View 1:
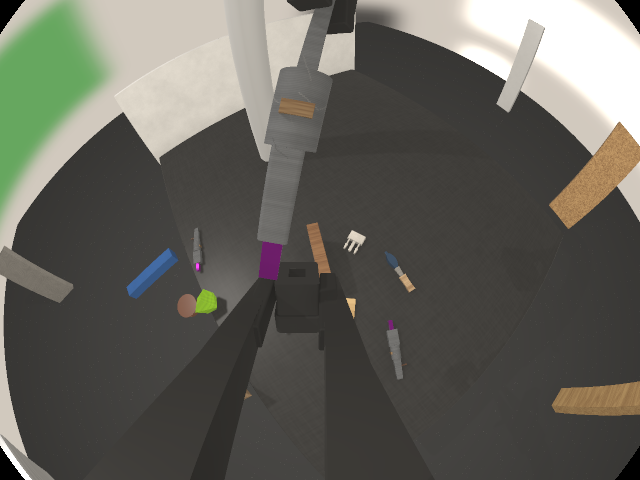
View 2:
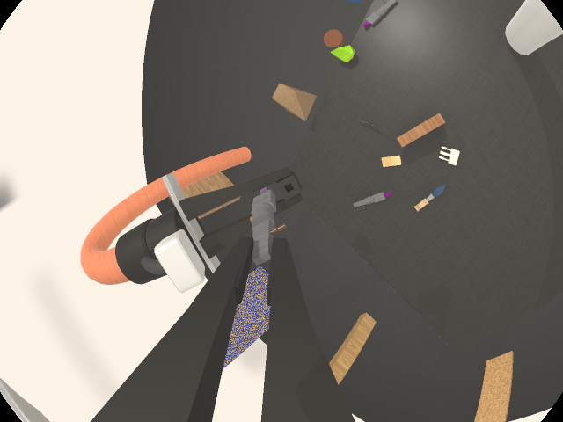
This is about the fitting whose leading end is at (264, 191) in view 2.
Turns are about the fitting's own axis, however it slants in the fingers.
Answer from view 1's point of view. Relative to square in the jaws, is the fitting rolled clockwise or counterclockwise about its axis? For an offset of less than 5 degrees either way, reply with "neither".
counterclockwise
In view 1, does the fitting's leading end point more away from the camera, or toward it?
away
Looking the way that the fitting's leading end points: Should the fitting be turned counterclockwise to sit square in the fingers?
no
